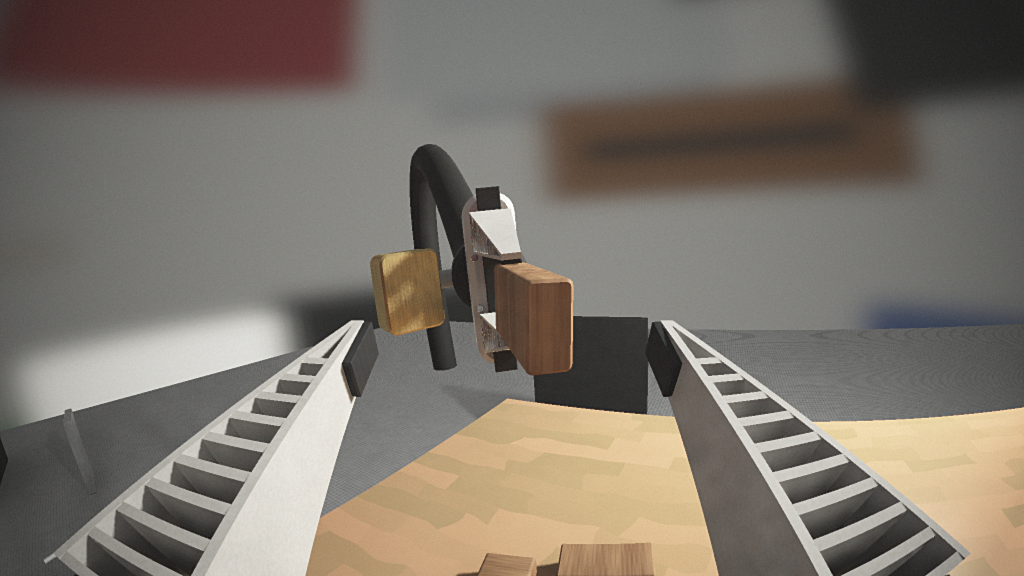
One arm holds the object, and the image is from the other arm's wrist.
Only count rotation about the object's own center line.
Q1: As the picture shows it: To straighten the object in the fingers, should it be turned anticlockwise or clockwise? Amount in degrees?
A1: 4 degrees anticlockwise
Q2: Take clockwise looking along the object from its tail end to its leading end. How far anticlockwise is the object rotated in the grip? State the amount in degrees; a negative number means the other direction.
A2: 4
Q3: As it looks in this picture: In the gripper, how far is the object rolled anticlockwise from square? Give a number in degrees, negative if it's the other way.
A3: -4
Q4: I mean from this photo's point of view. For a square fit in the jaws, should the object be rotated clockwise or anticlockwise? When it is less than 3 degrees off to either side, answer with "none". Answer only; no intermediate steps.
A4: anticlockwise
